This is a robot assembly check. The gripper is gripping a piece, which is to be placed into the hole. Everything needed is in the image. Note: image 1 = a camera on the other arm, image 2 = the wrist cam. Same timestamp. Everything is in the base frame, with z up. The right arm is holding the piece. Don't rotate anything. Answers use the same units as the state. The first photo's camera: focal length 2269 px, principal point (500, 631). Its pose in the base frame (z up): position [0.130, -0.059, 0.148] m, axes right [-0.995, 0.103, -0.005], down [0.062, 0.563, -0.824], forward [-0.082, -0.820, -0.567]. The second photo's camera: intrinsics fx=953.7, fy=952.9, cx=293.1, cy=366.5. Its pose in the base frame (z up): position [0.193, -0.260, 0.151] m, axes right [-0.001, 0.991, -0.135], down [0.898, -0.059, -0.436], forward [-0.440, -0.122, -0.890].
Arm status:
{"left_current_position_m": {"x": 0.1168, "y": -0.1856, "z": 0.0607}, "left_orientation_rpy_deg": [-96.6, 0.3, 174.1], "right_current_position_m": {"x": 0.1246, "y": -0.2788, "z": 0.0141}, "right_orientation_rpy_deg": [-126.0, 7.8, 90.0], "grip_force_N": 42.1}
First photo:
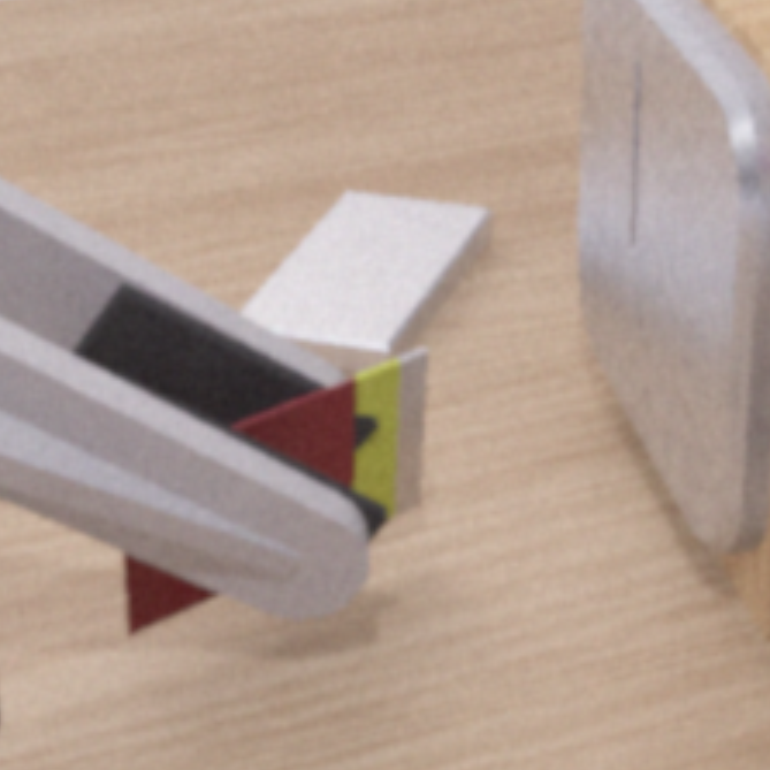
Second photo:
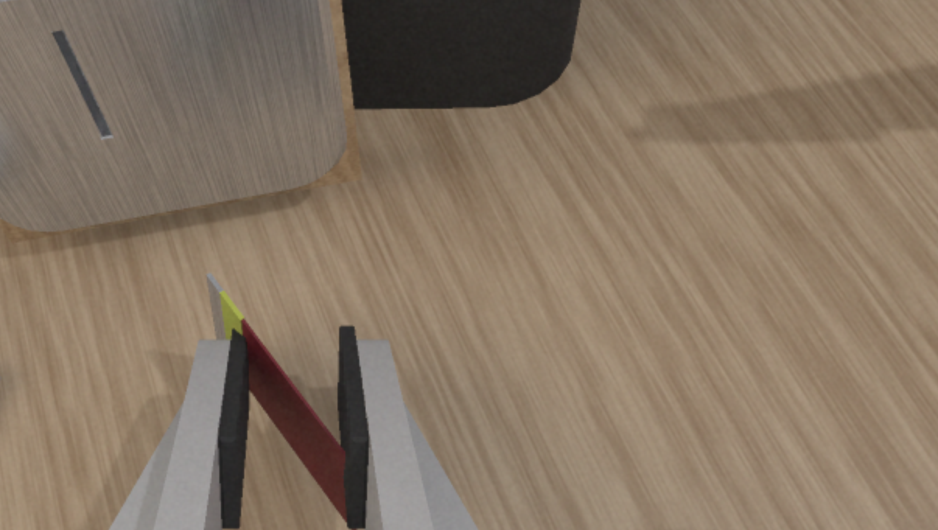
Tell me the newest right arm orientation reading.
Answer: [-126.0, 7.8, 90.0]

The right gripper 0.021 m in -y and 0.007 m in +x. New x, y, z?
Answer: {"x": 0.1316, "y": -0.2998, "z": 0.0141}
